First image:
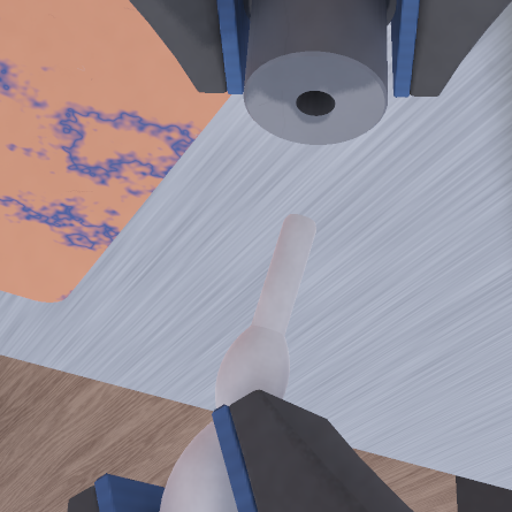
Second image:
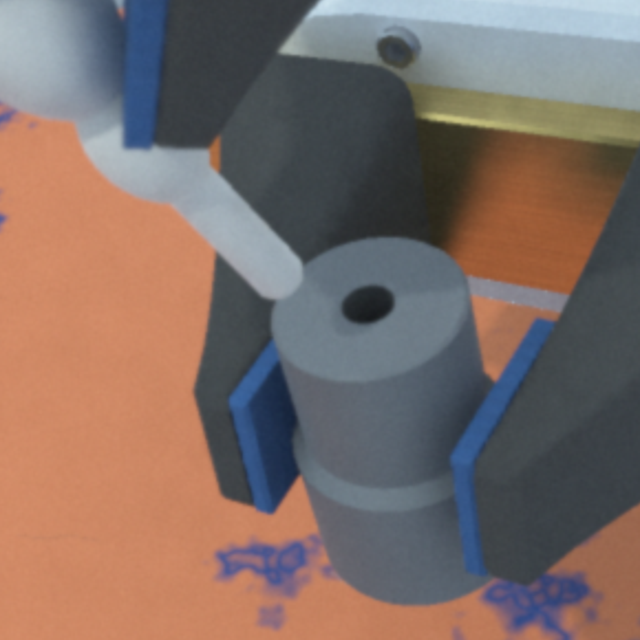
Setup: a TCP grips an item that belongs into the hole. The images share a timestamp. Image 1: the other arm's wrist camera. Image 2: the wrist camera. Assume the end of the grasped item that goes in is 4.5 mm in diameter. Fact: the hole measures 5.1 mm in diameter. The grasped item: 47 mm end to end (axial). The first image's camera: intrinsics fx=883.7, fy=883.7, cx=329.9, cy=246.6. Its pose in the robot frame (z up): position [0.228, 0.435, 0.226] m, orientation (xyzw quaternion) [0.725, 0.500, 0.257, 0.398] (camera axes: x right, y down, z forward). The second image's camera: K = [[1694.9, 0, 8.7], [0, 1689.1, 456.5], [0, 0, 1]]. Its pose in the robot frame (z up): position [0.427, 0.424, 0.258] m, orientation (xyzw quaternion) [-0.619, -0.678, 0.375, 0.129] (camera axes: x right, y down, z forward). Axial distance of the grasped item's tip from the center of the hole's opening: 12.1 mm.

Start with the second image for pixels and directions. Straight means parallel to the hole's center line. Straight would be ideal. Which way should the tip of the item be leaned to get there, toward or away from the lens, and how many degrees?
Toward the lens, 2°

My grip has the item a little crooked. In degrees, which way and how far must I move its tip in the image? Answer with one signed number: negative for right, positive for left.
20°

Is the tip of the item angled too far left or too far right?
Too far right

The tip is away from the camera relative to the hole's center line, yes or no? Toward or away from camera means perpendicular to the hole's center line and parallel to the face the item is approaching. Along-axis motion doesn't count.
no
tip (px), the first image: (302, 219)
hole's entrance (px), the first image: (315, 103)
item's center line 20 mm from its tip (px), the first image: (257, 364)
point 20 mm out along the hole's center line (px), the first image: (310, 235)
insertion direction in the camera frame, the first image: [0.02, -0.87, 0.50]
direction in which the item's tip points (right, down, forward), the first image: [0.27, -0.92, 0.26]
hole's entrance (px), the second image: (368, 304)
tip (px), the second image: (284, 281)
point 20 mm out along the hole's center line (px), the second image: (329, 146)
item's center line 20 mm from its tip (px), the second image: (155, 149)
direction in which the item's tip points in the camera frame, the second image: [0.62, 0.47, 0.63]
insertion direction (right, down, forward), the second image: [0.32, 0.62, 0.71]
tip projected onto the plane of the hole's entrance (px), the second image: (310, 371)
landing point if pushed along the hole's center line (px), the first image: (305, 145)

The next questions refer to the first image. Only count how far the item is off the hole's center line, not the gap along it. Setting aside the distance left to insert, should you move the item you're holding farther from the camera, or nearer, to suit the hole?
Nearer

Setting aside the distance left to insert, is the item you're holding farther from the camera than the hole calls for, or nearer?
Farther
